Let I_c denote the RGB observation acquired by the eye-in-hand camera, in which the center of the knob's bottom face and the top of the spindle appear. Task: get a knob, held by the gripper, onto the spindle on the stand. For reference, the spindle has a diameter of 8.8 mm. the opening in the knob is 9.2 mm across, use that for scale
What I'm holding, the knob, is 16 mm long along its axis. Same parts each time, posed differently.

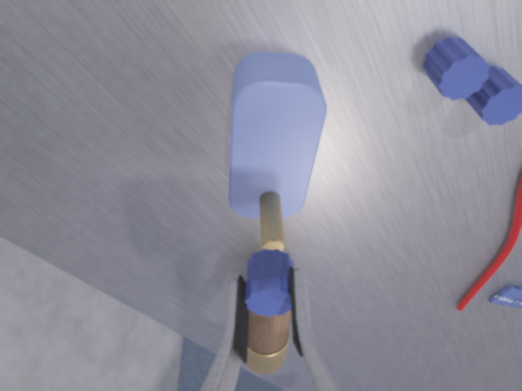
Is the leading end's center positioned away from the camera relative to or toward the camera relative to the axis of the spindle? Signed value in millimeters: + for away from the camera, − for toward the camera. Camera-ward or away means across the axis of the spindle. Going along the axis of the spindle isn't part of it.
2.1
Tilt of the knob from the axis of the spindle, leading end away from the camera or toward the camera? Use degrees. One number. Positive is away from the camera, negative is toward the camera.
2
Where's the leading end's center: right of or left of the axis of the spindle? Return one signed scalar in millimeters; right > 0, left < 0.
-1.5

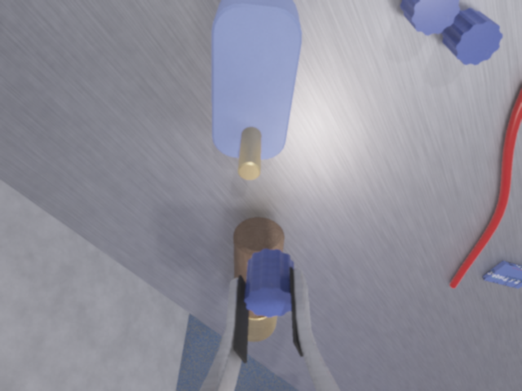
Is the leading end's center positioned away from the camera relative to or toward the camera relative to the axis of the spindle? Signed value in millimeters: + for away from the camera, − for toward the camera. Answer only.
19.3
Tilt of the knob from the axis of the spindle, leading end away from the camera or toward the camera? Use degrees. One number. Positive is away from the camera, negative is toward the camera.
3
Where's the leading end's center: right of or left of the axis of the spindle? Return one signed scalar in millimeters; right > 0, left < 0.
8.9

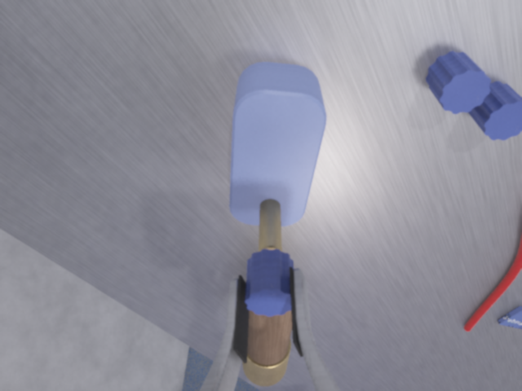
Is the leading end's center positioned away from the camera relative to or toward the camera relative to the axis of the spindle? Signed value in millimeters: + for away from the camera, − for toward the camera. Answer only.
-0.1
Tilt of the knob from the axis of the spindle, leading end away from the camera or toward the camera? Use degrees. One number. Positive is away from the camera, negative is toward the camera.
0
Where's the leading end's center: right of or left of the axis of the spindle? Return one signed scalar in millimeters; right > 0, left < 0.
0.0

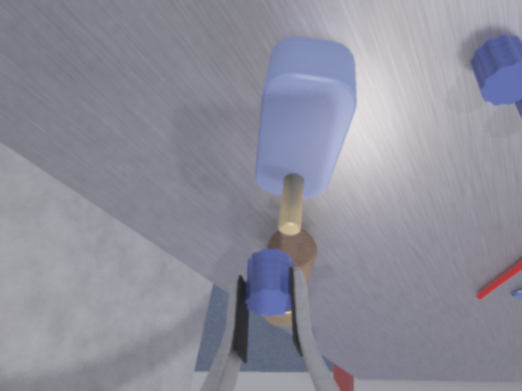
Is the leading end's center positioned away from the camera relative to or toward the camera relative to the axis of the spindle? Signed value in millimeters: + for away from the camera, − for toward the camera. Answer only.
-1.7
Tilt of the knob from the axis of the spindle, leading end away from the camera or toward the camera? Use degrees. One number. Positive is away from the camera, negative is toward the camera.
11
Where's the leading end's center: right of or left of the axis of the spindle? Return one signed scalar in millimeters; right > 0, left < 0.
-5.7

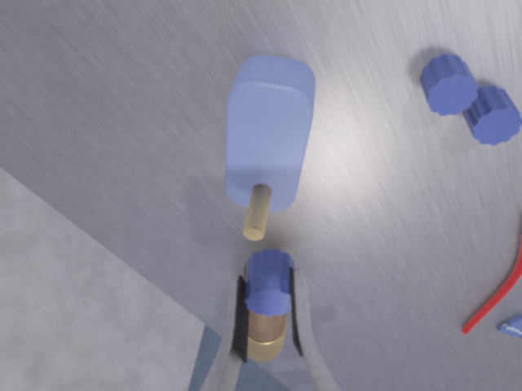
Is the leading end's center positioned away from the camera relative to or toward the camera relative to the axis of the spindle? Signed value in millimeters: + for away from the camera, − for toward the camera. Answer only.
-4.8
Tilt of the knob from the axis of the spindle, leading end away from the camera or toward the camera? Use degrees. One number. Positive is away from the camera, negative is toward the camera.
3
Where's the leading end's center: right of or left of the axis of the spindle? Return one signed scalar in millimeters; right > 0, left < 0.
8.4

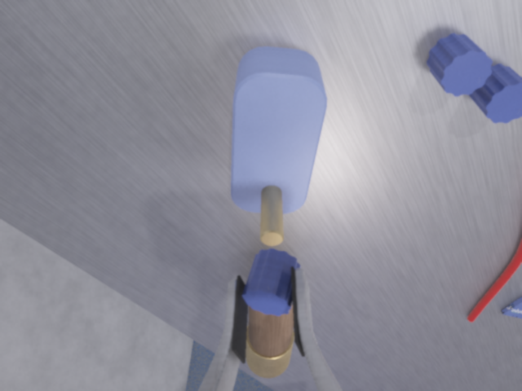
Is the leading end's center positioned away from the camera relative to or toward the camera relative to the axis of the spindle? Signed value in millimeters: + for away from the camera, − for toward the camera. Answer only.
3.3
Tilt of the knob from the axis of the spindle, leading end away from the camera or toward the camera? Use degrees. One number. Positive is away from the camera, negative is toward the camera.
-5
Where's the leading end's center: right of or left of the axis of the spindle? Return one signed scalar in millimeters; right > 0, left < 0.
2.0
